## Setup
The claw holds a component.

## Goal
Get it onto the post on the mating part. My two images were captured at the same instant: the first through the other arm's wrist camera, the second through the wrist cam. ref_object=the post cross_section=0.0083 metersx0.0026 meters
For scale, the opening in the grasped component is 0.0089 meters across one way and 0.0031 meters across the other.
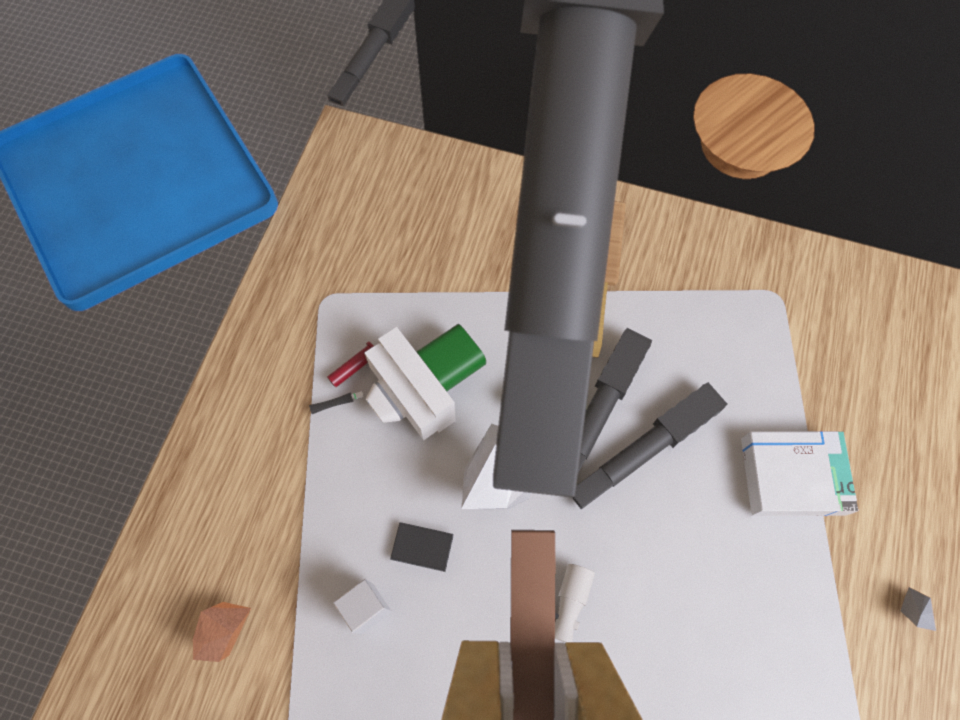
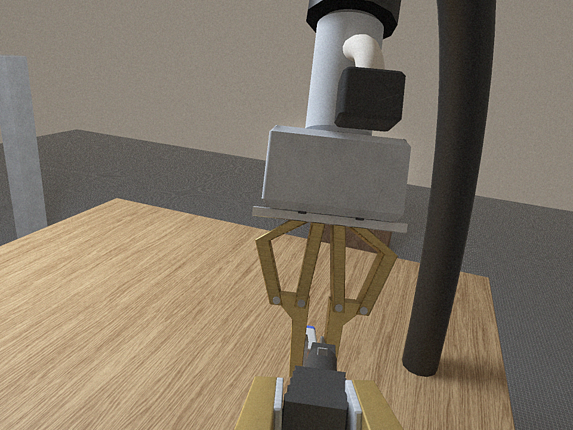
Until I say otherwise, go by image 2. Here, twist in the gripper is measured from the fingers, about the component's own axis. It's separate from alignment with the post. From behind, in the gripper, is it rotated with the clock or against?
with
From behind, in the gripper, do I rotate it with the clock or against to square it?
against
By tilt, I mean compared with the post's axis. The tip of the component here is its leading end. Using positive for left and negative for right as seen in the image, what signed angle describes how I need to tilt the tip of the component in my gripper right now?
4°
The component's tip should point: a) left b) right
a
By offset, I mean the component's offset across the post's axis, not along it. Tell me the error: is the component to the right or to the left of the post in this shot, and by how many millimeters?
To the right, 8.9 millimeters
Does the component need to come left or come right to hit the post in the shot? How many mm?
Left, 8.9 mm
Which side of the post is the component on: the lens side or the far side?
the lens side
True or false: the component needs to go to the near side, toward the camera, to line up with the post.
False
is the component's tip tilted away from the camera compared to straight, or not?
yes
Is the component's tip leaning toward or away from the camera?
It's leaning away from the camera.
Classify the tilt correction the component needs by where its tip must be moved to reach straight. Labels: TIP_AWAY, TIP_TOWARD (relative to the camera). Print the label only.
TIP_TOWARD
